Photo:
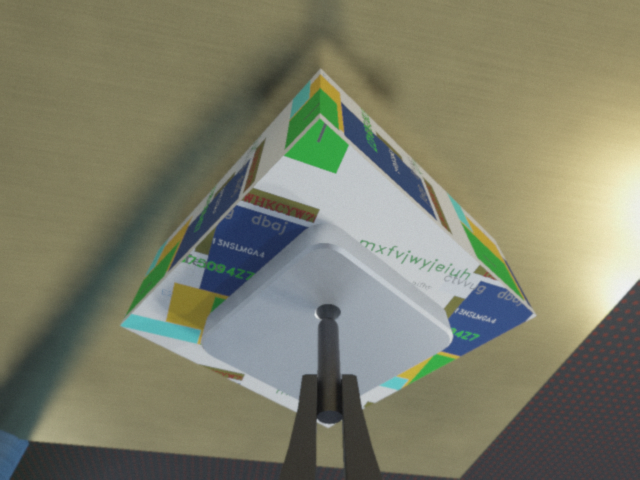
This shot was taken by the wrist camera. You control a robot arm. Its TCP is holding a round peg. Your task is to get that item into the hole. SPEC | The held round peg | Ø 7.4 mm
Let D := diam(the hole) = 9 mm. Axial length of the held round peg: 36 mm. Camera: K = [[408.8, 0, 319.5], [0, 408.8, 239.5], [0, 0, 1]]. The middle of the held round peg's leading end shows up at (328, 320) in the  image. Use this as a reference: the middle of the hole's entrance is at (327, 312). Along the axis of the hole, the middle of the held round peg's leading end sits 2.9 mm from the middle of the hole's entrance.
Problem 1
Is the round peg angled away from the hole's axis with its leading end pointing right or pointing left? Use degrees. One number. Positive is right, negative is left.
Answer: 0
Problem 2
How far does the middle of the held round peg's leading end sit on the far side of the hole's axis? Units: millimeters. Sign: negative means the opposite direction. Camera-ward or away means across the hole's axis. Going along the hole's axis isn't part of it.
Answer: 0.7
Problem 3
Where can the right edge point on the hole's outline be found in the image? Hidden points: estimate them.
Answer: (340, 312)
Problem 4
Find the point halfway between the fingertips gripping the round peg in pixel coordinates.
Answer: (329, 381)
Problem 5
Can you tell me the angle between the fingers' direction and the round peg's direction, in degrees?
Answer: 0 deg
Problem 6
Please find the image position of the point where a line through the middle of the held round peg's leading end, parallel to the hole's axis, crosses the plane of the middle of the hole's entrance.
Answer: (327, 314)
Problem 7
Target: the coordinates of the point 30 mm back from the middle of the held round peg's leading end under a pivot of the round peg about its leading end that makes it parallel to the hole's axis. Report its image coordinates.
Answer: (329, 397)
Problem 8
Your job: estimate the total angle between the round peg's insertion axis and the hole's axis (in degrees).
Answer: 0 deg
